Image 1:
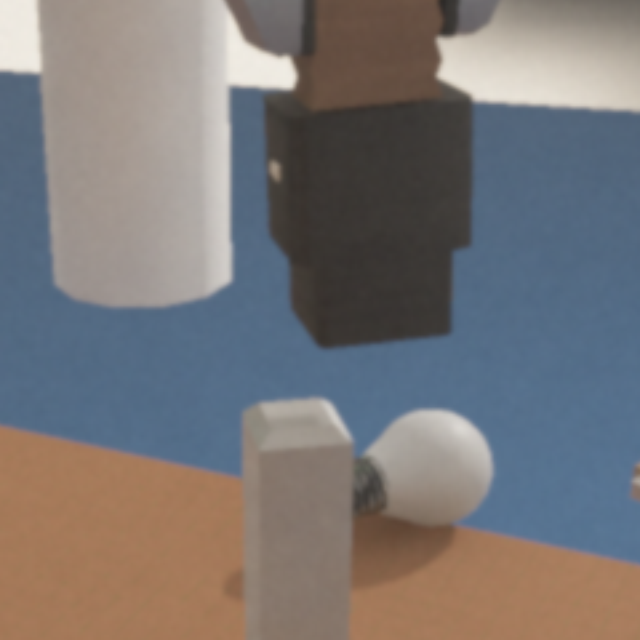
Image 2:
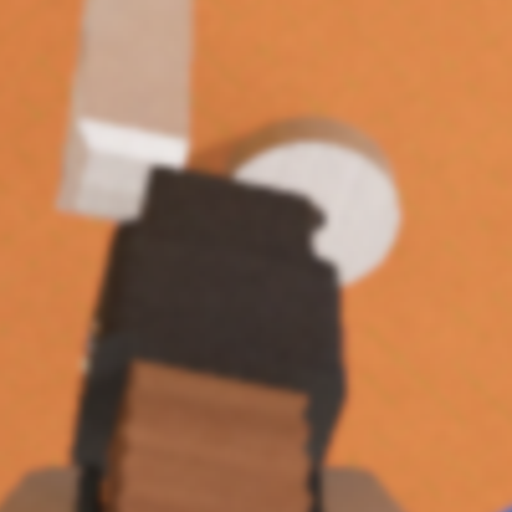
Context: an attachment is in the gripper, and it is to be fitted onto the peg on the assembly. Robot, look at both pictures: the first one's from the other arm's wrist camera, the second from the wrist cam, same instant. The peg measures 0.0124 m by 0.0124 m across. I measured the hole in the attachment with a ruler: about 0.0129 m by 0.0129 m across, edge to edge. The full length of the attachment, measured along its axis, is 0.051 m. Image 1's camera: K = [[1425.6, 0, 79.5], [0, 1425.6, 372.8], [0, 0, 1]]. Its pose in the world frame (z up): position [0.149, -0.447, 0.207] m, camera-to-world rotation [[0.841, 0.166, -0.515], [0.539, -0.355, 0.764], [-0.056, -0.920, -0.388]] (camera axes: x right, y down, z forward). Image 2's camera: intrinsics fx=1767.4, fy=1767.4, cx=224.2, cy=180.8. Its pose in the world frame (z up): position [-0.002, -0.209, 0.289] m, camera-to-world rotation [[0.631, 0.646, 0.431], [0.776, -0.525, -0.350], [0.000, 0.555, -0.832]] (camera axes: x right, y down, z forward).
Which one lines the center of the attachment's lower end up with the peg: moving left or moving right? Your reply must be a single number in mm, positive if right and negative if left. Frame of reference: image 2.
-11
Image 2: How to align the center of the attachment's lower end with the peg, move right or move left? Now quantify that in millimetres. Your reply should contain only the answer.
11 mm left
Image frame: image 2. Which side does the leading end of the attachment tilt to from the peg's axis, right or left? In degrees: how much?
1.3 degrees right
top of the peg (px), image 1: [296, 413]
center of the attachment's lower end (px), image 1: [368, 321]
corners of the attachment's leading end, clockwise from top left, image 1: [288, 308], [413, 294], [455, 335], [318, 351]
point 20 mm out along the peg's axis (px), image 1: [296, 271]
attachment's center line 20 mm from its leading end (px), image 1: [366, 173]
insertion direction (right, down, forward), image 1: [0.06, 0.92, 0.39]
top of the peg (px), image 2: [120, 186]
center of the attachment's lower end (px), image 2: [215, 245]
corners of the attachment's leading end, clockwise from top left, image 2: [151, 158], [317, 193], [275, 327], [116, 294]
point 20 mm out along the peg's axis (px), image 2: [110, 296]
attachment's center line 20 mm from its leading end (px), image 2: [209, 360]
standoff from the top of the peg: 11 mm
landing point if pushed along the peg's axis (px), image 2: [215, 185]
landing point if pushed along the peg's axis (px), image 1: [366, 399]
